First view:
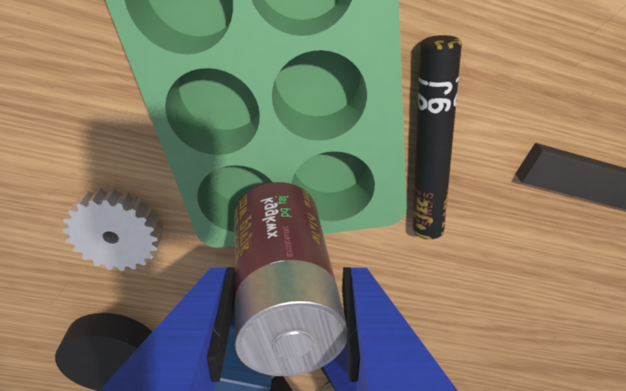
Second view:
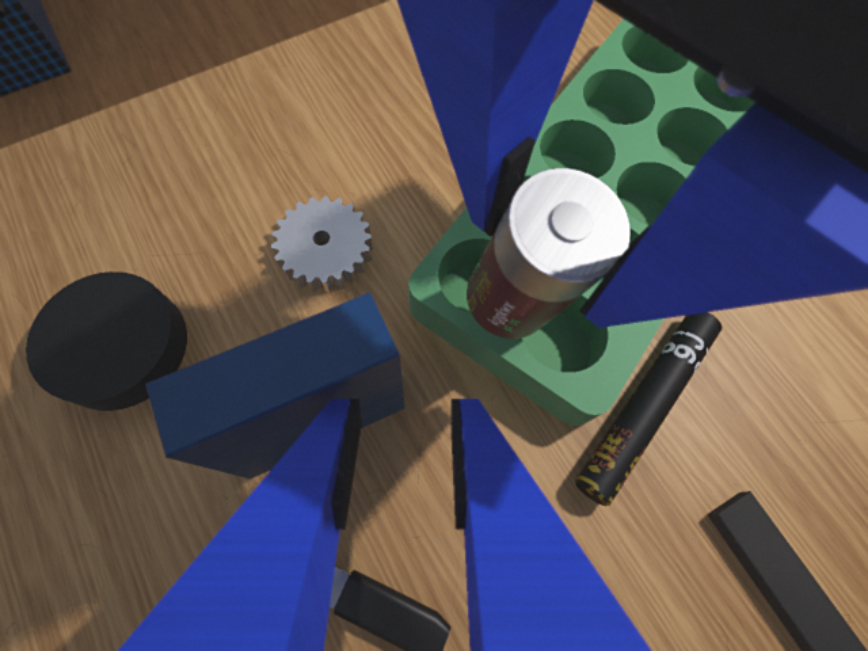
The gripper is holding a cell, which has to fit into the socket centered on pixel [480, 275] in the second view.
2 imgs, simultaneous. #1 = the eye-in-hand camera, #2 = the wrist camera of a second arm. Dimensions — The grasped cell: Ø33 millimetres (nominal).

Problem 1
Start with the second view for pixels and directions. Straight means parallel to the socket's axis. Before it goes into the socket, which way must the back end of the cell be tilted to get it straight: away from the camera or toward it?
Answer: The back end must be tilted 3° away from the camera.
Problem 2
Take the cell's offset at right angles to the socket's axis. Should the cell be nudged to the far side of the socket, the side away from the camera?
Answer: Yes
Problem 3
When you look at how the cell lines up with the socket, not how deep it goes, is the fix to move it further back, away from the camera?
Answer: Yes
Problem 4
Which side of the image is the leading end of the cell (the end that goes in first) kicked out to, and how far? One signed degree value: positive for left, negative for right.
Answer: 7°
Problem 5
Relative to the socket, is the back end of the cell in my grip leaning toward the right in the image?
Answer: Yes
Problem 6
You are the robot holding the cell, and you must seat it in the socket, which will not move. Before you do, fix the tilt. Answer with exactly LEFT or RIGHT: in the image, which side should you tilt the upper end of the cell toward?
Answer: LEFT
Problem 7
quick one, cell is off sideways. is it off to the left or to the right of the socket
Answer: to the right
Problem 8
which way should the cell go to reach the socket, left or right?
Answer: left
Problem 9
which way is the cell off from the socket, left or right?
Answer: right
